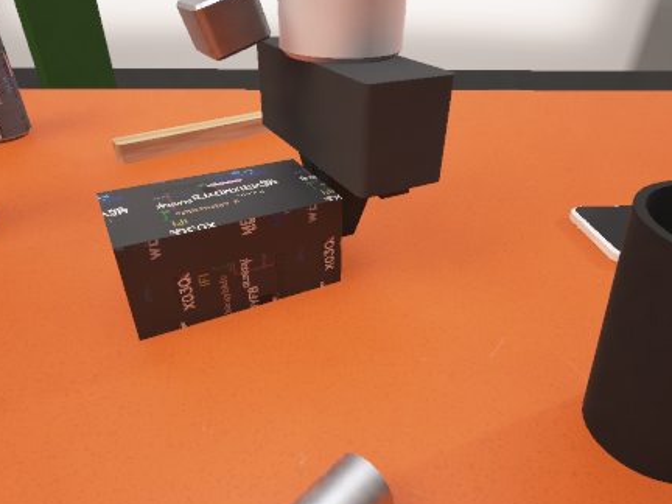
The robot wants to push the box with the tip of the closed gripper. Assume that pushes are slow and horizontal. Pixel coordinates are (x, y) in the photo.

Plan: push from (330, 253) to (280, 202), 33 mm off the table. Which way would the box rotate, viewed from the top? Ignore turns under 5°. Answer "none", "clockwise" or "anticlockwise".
anticlockwise
